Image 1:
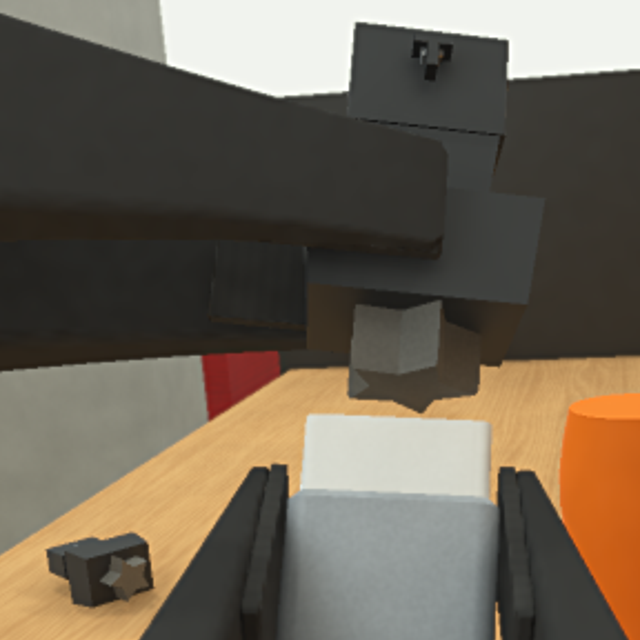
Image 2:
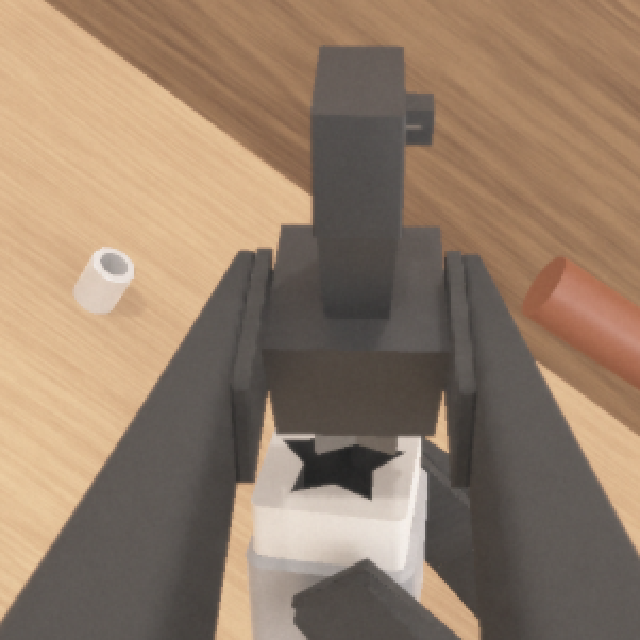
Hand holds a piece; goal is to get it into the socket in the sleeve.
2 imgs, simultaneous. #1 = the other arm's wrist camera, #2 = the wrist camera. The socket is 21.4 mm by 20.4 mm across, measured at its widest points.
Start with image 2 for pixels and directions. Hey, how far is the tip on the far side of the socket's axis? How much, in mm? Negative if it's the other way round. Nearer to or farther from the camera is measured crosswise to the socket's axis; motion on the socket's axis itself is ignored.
-0.1

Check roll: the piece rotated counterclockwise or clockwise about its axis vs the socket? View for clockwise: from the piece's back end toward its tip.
Counterclockwise

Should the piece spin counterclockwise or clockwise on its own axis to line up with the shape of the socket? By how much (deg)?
7° clockwise

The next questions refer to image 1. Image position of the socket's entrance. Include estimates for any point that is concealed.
[402, 447]

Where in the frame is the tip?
[407, 389]

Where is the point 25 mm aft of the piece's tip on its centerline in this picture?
[416, 239]

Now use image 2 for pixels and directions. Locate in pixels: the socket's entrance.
[340, 459]

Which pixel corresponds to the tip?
[357, 421]

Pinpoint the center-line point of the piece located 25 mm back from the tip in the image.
[358, 291]

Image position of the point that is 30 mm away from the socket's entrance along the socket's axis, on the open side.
[339, 309]

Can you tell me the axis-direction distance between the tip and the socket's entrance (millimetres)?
8.2

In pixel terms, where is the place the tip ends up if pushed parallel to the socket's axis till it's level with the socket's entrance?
[357, 459]

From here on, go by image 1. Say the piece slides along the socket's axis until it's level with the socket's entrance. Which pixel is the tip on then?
[403, 441]
